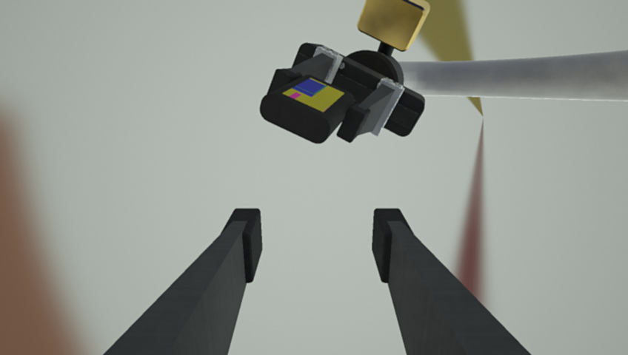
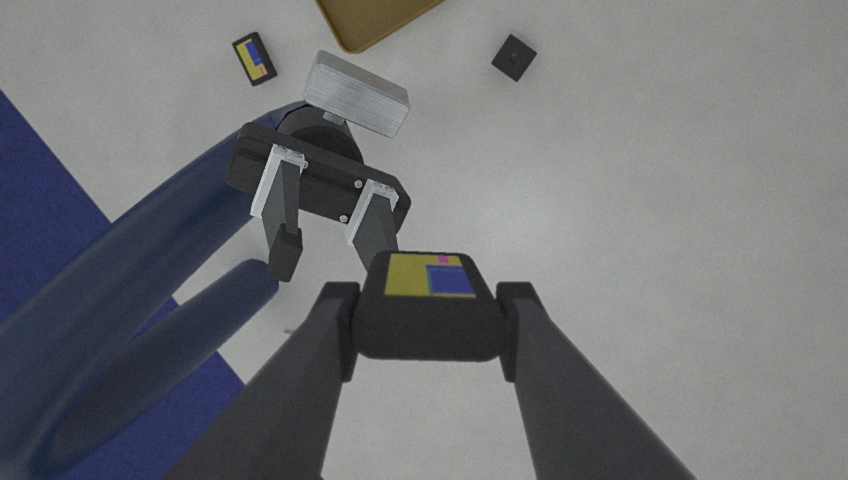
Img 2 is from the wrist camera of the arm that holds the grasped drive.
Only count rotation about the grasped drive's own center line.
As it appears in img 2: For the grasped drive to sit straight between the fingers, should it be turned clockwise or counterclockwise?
Counterclockwise
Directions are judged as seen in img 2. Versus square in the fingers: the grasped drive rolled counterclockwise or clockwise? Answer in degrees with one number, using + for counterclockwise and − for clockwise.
-3
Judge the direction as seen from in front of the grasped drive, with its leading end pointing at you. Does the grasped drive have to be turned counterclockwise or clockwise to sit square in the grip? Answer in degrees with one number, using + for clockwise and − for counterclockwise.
3
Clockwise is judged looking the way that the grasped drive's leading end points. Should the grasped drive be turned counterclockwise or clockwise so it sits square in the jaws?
Counterclockwise
